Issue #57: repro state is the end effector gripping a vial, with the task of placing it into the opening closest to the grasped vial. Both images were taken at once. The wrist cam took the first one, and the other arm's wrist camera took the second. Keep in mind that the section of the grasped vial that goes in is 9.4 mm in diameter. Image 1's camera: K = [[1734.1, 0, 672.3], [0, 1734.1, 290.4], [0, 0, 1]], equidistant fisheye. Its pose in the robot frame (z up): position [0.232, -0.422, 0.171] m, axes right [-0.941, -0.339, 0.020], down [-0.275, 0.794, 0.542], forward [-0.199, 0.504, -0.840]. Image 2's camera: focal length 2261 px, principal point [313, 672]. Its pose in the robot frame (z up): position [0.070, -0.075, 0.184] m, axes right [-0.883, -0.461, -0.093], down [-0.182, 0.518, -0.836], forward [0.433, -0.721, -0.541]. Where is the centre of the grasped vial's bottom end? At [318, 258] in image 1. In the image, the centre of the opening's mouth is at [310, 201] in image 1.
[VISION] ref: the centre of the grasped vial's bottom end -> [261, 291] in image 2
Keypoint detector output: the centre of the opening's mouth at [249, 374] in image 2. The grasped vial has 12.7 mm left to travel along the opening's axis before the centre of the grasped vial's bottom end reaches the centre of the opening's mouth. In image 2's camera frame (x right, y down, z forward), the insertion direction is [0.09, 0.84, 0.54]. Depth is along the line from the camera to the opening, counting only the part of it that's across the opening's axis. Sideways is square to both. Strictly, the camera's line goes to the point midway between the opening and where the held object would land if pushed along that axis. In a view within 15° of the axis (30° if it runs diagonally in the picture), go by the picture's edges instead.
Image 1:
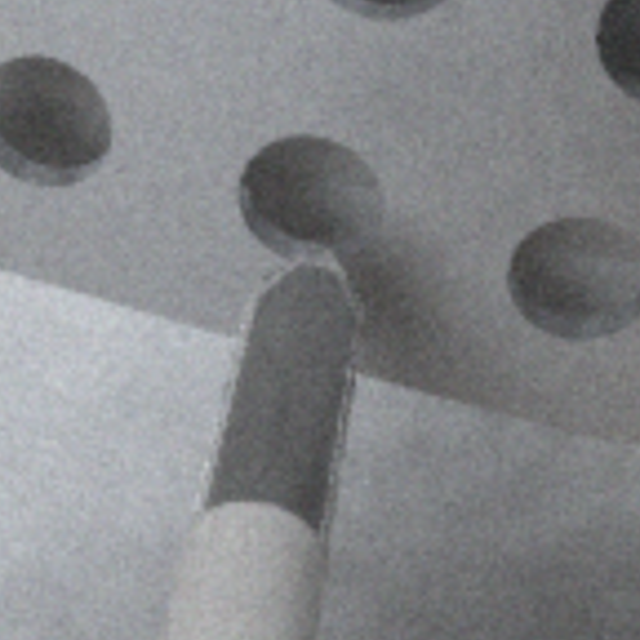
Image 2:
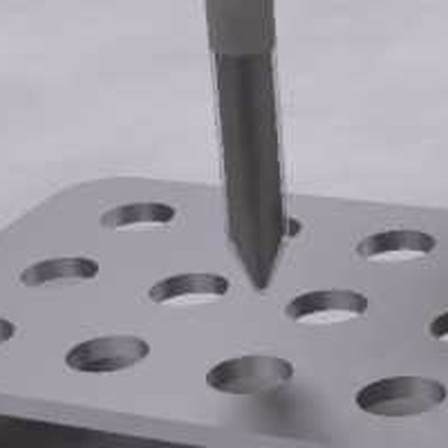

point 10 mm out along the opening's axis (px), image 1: [291, 260]
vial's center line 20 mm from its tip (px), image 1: [287, 401]
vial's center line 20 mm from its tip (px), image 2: [251, 162]
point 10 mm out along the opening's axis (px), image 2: [242, 313]
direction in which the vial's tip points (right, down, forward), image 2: [0.06, 0.84, 0.55]
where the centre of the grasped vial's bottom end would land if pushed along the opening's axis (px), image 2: [270, 368]
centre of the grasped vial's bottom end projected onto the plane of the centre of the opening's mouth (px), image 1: [340, 183]
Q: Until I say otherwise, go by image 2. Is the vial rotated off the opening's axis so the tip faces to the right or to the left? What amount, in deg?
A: left, 2°
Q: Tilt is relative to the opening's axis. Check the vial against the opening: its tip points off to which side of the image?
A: Left
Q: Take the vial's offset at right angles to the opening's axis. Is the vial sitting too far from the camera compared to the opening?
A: Yes
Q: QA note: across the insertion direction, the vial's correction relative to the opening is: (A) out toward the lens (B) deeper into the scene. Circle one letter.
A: A
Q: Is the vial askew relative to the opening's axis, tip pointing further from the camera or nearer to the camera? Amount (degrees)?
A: 0°
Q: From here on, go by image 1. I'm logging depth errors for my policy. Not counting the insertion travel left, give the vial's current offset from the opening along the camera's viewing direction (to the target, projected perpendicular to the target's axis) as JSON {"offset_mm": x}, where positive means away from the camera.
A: {"offset_mm": -2.7}
